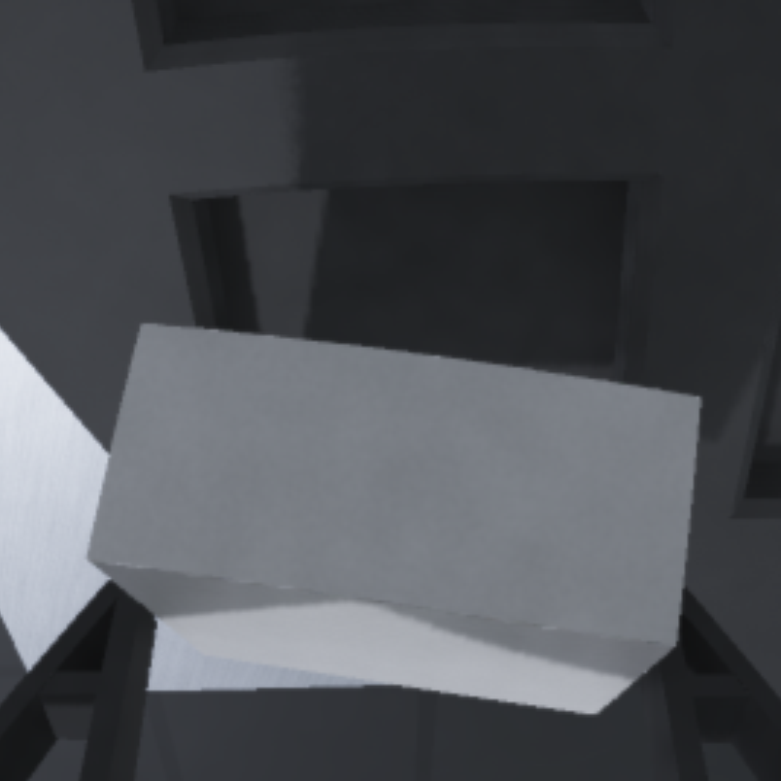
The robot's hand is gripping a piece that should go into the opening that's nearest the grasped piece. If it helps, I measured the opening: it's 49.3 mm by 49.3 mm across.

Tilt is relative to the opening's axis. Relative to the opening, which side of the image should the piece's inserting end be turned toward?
Left
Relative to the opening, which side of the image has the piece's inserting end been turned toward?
Right
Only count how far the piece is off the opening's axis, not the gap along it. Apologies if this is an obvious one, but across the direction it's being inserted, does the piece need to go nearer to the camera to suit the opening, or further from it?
further
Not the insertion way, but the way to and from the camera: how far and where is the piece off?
6 mm too close to the camera
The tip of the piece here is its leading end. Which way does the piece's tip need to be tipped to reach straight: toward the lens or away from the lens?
Away from the lens, by 29°.
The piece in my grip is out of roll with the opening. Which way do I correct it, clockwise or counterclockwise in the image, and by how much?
Counterclockwise, by 4°.
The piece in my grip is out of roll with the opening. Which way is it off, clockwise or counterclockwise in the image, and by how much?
Clockwise, by 4°.
